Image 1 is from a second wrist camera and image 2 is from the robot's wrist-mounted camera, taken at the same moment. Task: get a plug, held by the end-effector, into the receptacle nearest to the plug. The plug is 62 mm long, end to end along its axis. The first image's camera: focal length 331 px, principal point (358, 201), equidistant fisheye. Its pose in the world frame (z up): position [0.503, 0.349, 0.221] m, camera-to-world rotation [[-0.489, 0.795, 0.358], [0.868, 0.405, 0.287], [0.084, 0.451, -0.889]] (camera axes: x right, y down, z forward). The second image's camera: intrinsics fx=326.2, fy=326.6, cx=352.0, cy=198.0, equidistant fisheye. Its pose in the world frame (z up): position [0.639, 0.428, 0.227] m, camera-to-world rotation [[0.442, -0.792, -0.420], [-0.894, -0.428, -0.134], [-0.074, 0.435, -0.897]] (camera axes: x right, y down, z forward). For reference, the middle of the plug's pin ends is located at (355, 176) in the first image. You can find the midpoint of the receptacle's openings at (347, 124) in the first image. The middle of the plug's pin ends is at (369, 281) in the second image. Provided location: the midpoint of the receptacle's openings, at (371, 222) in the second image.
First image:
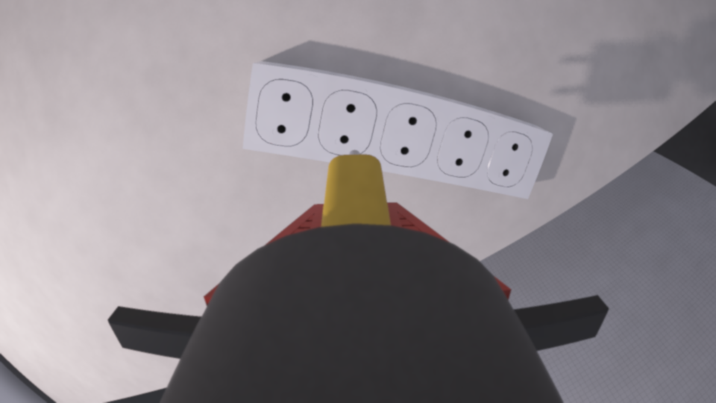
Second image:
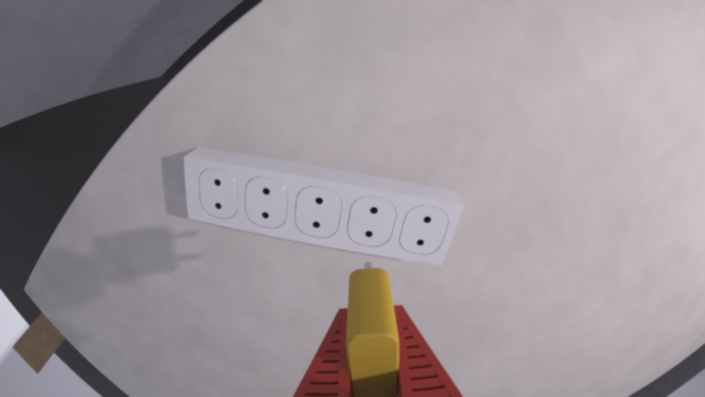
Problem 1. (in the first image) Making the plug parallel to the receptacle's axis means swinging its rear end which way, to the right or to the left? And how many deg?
Right, 4 degrees
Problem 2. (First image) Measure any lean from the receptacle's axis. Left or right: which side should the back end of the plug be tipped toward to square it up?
Right
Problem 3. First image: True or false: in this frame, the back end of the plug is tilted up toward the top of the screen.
False
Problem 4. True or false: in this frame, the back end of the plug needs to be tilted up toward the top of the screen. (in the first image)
True
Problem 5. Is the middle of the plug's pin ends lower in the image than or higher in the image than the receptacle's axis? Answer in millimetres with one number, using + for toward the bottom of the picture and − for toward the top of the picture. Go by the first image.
4.7
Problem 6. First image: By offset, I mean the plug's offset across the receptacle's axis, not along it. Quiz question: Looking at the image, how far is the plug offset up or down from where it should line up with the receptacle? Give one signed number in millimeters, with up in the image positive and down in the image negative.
-4.7 mm
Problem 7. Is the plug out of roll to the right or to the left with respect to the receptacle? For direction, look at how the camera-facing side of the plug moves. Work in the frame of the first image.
Left
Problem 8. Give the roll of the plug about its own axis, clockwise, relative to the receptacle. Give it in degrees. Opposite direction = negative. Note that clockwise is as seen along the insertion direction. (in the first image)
-13
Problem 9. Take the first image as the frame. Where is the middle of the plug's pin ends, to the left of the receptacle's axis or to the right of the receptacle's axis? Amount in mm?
Left, 0.8 mm
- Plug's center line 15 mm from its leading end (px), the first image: (355, 197)
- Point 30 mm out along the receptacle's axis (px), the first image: (350, 138)
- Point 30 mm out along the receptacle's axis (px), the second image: (370, 247)
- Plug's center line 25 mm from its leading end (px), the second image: (370, 311)
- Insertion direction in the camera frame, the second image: [0.07, -0.43, 0.90]
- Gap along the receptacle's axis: 67.8 mm
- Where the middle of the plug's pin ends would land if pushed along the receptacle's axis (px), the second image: (372, 216)
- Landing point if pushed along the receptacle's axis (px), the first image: (346, 131)
